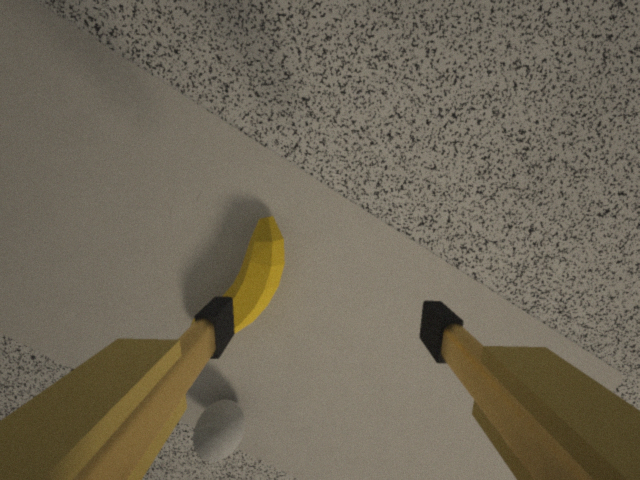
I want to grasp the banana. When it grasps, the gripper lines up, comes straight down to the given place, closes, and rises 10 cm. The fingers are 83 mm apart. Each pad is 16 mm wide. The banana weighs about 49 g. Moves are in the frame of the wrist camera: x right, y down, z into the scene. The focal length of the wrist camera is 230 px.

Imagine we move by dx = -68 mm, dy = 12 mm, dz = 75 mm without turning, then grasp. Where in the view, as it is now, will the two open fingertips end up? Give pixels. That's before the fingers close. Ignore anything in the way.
(182, 299) and (290, 301)

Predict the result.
It's held firmly, and lifts cleanly.

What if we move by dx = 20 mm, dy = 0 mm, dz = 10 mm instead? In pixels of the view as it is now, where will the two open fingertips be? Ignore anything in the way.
(282, 309) and (453, 312)

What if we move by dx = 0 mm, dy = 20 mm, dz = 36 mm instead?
(256, 328) and (394, 331)

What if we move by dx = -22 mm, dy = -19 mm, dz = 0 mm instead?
(185, 273) and (371, 276)

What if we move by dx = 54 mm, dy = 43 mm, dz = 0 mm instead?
(355, 412) and (541, 415)

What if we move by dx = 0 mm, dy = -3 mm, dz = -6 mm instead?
(228, 313) and (427, 317)

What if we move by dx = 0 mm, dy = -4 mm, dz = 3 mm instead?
(236, 304) and (417, 307)

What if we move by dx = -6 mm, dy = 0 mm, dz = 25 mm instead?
(240, 301) and (391, 304)
